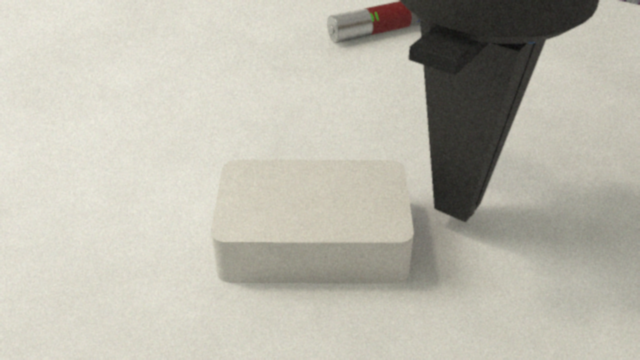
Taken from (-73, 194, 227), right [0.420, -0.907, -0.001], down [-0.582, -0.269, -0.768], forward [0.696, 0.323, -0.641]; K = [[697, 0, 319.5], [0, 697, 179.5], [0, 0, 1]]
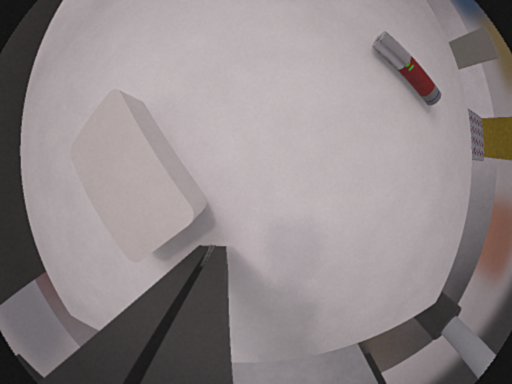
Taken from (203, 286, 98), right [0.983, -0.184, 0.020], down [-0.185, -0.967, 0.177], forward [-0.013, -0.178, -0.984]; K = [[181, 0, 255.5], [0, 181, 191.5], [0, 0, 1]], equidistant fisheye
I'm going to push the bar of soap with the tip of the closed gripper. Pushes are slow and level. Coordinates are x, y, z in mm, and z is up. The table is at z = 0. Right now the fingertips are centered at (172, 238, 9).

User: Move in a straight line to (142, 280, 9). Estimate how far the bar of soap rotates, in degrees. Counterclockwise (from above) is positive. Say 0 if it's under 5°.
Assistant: 0

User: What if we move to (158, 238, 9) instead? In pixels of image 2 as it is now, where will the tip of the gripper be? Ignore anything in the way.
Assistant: (192, 259)
